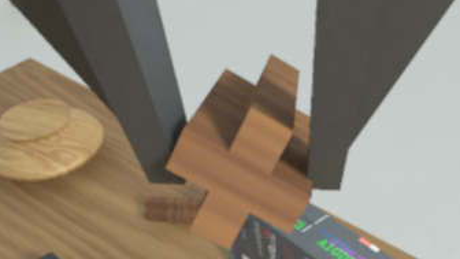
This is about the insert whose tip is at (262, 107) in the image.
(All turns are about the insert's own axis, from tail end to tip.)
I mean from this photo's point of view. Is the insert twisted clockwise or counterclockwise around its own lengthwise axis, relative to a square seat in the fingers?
Clockwise
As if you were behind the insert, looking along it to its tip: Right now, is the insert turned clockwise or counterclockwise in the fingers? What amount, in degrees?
Clockwise, 27.1°
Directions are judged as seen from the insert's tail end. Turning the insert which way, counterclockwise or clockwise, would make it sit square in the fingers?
Counterclockwise
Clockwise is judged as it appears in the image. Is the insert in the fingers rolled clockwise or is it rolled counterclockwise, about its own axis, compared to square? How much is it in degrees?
Clockwise, 27.1°
